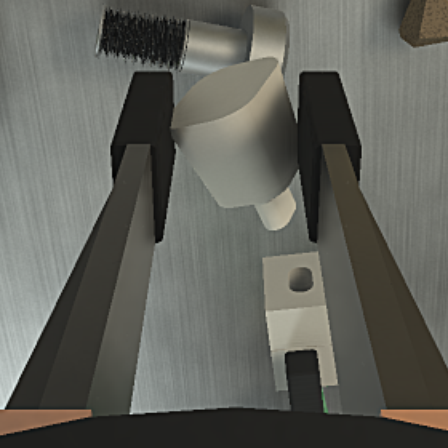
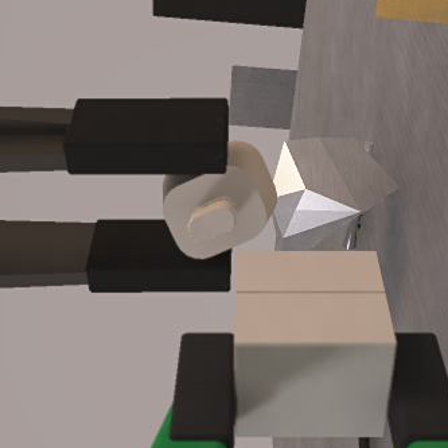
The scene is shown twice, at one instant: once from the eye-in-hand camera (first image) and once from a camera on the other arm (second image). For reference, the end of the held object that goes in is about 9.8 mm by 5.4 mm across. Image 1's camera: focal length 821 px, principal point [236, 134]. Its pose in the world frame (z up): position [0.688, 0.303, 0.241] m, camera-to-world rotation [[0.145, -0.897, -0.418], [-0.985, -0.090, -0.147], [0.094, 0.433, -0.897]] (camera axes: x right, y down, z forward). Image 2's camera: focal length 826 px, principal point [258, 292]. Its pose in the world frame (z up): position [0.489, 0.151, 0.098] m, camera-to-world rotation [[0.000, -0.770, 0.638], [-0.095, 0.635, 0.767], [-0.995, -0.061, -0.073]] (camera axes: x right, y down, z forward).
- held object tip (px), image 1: [281, 216]
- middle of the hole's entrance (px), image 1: [300, 279]
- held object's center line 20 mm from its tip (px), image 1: [243, 136]
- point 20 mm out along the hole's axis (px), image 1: [292, 207]
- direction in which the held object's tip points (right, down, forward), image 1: [0.40, 0.83, 0.38]
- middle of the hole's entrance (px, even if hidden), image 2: [304, 296]
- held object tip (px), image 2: [211, 224]
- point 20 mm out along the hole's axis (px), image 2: [299, 235]
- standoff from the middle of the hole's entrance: 28.0 mm
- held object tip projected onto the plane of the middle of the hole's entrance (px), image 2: [203, 309]
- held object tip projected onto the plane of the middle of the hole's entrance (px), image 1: [294, 324]

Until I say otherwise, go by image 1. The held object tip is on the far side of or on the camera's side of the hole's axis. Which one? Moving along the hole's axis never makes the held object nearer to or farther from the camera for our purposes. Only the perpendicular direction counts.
camera's side

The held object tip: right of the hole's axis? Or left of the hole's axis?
left

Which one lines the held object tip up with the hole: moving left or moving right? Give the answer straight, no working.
right

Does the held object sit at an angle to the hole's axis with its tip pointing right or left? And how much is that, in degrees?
16.4° right

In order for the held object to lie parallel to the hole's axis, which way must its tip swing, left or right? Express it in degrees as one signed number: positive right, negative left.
-16.4

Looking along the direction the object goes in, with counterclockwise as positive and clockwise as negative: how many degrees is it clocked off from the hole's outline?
-23.8°

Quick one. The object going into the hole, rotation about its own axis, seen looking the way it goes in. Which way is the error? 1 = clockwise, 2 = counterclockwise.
1

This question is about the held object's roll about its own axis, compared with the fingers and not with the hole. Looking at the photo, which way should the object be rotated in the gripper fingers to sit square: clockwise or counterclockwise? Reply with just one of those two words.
counterclockwise

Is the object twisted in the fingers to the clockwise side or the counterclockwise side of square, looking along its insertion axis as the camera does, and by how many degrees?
the clockwise side, 24.0 degrees

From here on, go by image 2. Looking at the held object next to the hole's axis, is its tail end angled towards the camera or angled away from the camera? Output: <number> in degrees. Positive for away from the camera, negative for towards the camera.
16.4

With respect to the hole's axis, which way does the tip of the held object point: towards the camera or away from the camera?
towards
